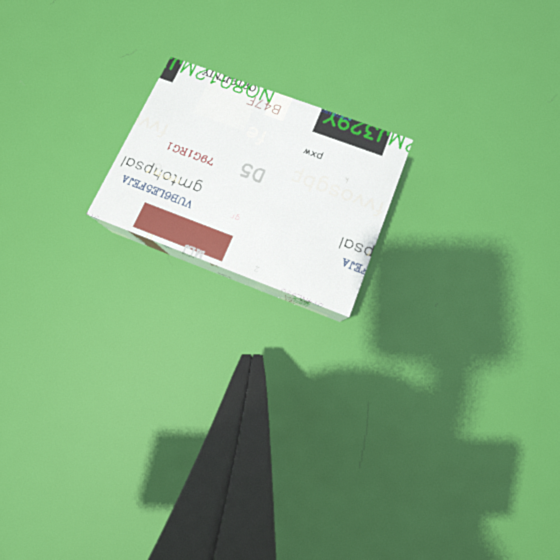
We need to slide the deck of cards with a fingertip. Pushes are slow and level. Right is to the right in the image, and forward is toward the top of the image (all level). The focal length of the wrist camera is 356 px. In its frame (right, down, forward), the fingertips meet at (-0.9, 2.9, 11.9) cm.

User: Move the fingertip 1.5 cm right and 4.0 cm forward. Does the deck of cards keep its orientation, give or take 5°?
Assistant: No

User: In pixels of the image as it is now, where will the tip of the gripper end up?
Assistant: (297, 252)

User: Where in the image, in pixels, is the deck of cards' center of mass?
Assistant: (254, 188)

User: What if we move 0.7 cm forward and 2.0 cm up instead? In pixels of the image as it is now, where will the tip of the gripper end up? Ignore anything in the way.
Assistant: (247, 346)

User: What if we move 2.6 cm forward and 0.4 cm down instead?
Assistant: (254, 293)
